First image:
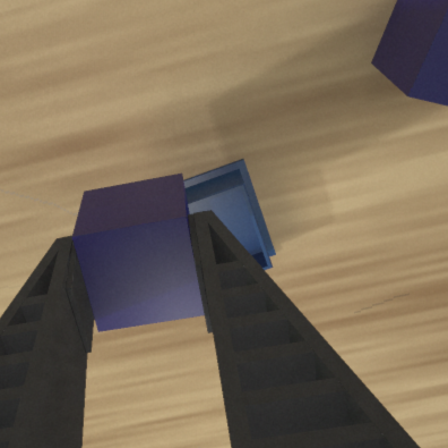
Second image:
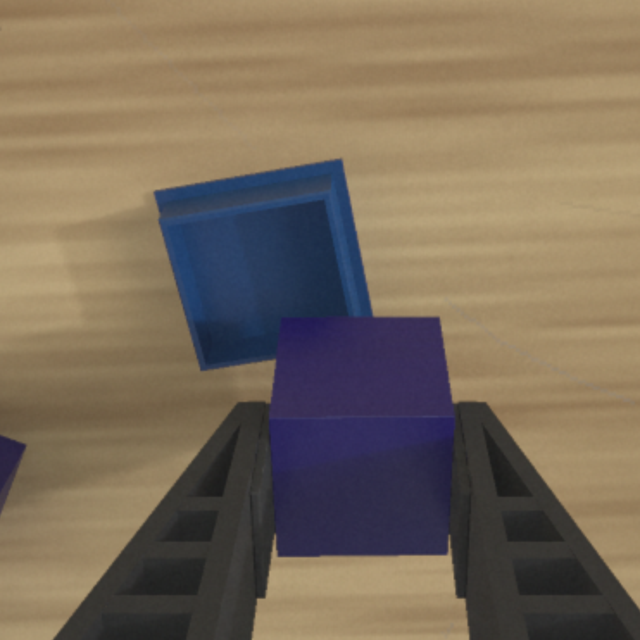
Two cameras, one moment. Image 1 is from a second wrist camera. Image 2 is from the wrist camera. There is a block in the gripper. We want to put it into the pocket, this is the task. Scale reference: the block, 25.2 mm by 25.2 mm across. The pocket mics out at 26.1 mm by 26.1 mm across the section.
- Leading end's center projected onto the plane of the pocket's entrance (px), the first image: (142, 211)
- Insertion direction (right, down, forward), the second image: [0.00, -0.40, 0.92]
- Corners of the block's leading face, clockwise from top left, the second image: (281, 317), (439, 315), (434, 443), (287, 444)
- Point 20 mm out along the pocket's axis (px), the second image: (249, 340)
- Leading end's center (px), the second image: (360, 382)
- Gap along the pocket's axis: 8.4 mm
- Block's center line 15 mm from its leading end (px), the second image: (361, 438)
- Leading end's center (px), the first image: (142, 226)
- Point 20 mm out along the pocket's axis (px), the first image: (217, 284)
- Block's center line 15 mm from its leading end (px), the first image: (141, 253)
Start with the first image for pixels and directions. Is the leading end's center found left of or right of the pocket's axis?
Left
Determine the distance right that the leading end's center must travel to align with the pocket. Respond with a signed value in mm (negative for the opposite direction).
17.4
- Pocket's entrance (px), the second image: (262, 285)
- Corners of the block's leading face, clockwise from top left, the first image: (83, 190), (182, 172), (198, 261), (106, 276)
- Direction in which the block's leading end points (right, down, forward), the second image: [-0.02, -0.47, 0.88]
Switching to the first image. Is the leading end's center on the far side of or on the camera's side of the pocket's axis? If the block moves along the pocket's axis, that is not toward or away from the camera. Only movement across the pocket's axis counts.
Camera's side
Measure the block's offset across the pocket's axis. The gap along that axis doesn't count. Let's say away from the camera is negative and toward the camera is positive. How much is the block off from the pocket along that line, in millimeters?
+12.5 mm
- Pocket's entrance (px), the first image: (209, 244)
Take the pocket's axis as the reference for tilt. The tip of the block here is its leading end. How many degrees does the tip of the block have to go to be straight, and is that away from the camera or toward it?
4°, toward the camera
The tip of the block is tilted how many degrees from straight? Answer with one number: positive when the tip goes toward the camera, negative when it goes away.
-4°
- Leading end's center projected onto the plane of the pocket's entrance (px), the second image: (361, 358)
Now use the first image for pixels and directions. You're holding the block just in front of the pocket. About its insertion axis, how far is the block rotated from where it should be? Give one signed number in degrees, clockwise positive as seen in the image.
+10°
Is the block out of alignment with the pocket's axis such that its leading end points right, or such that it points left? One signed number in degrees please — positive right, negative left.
1
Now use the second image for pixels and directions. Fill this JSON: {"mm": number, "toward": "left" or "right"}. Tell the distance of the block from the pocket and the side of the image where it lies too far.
{"mm": 18.0, "toward": "right"}
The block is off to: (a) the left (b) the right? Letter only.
b
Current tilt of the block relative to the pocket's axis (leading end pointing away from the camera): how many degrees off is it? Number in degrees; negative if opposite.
-4
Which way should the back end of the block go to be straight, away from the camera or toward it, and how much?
Toward the camera, 4 degrees.
